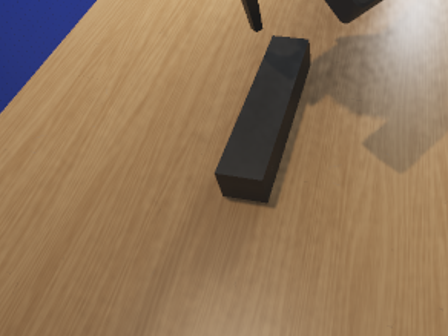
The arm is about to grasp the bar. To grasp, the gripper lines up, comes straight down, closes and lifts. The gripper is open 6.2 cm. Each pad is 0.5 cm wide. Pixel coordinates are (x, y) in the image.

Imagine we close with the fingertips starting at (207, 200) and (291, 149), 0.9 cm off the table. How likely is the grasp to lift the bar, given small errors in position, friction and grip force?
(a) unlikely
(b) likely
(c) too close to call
a
